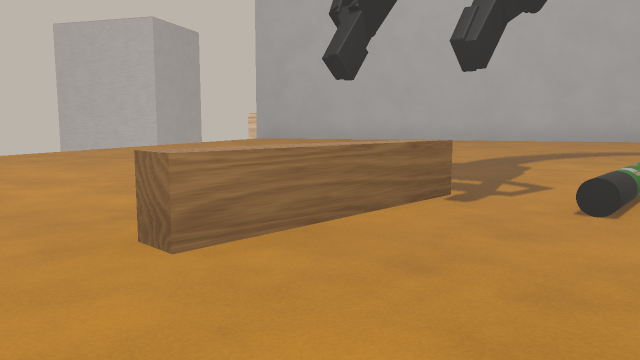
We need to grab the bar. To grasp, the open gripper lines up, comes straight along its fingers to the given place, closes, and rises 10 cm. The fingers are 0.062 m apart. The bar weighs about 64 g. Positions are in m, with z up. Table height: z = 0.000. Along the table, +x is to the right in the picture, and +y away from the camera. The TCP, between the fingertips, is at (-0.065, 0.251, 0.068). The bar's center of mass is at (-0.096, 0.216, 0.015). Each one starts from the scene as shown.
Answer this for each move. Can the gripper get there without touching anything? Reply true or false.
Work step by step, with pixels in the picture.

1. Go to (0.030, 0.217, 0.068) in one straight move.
Path of the gripper's tip: (395, 62) to (636, 52)
Height above the table: 0.068 m to 0.068 m
Nothing is in the way.
Answer: true

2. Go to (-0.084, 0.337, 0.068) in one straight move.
Path of the gripper's tip: (395, 62) to (346, 79)
Height above the table: 0.068 m to 0.068 m
Nothing is in the way.
Answer: true

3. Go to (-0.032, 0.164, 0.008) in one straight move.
Path of the gripper's tip: (395, 62) to (538, 219)
Height above the table: 0.068 m to 0.008 m
After 0.061 m, a finger hits the bar at (395, 143).
Answer: false

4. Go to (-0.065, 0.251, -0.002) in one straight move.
Path of the gripper's tip: (395, 62) to (393, 203)
Height above the table: 0.068 m to -0.002 m
After 0.062 m, a finger hits the table at (351, 192).
Answer: false

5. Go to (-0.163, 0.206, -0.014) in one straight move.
Path of the gripper's tip: (395, 62) to (173, 250)
Height above the table: 0.068 m to -0.014 m
After 0.063 m, a finger hits the bar at (372, 143).
Answer: false
